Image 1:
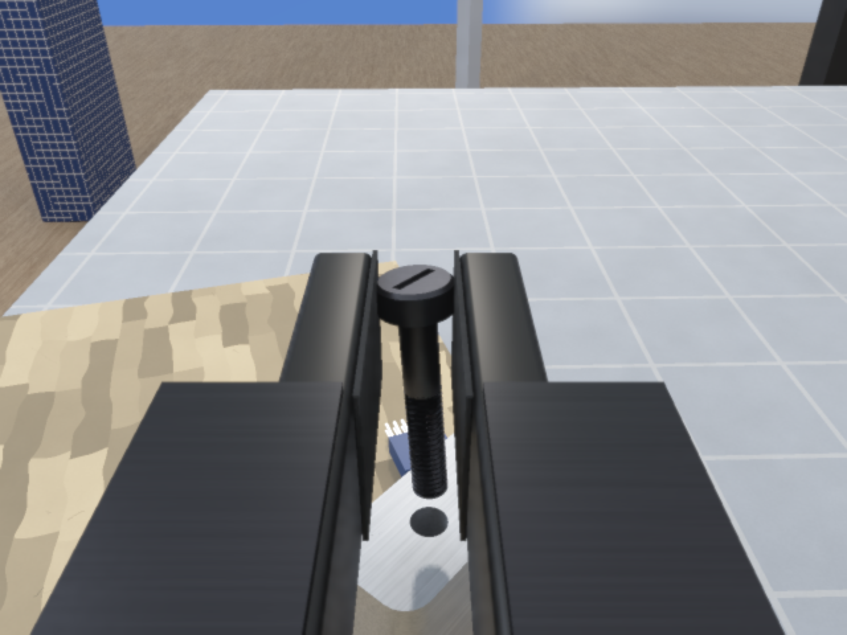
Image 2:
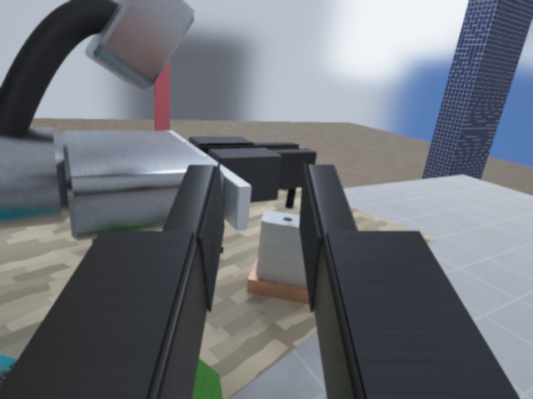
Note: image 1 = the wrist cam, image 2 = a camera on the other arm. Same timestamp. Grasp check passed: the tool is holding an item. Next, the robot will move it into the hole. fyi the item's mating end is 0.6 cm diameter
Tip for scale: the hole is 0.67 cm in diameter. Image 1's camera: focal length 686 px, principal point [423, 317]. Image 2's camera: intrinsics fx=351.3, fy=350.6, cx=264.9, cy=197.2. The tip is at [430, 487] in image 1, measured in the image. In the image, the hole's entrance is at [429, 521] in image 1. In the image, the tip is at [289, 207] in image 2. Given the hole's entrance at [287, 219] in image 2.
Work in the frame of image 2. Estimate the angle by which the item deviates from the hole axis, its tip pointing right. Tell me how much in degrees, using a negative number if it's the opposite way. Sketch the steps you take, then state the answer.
Tip at [289, 207]
10 mm back along its center line: [291, 193]
If it were straight, that would be at [290, 193]
The difference has a component of 0.6 px right
At about 1.55 px/mm, that's 0.6 / 1.55 = 0.4 mm
Its tail end leans asin(0.4 / 10) = 2° that way, so its tip points left
Answer: -2
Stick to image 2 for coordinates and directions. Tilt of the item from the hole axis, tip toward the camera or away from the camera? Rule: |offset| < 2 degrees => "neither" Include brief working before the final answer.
If it were straight, the item would be seen about 69° from end-on
It's seen about 75° from end-on
Its tail end leans 75 - 69 = 6° away from the camera, so its tip points toward the camera
Answer: toward
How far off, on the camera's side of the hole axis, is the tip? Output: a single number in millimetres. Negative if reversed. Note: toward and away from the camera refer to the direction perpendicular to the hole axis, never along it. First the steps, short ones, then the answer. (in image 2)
Image 2: tip at [289, 207], hole at [287, 219]
Image 1: tip at [430, 487], hole at [429, 521]
Let g be the gap along the axis, d the offset away from image 2's camera, and s the offset to the right in image 2
s ≈ -0.1 mm
In image 2 it looks 7.6 mm out along the axis: 0.92 g + 0.39 d = 7.6
In image 1 it looks 0.2 mm across the axis (right is positive): -0.82 d + 0.57 s = 0.2
Solving: g = 8.4 mm, d = -0.3 mm
Answer: 0.3
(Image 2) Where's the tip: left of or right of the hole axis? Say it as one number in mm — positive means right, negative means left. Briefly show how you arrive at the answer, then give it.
Tip at [289, 207], hole at [287, 219]
Gap along the axis ≈ 8.4 mm
Pushed straight in, it lands at [287, 219]
Its miss has a component of 0.1 px left
Scale that way ≈ 1.51 px/mm
Offset = 0.1 / 1.51 = 0.1 mm
Answer: -0.1
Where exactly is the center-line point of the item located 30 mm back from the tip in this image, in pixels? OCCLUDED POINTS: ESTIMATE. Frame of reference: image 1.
[417, 327]
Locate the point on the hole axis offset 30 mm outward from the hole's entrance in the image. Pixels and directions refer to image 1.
[429, 383]
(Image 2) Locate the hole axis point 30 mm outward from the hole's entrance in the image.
[293, 176]
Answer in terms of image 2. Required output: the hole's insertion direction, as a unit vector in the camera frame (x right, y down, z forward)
[-0.10, 0.93, 0.34]
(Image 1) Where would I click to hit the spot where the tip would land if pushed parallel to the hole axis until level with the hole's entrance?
[430, 522]
